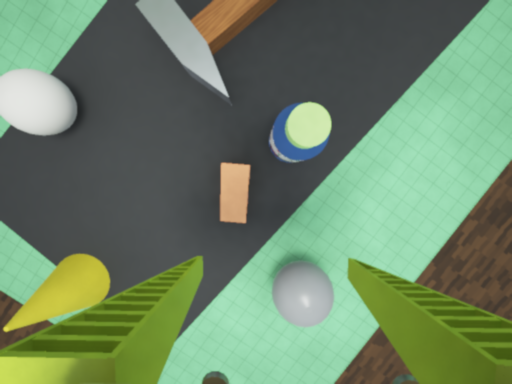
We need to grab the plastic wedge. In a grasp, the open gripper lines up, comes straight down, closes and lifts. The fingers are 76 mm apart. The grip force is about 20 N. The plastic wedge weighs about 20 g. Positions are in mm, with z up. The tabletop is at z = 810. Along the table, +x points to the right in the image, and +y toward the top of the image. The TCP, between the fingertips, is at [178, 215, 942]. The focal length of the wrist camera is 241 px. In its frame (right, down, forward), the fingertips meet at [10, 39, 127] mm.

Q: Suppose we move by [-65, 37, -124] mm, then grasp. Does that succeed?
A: No
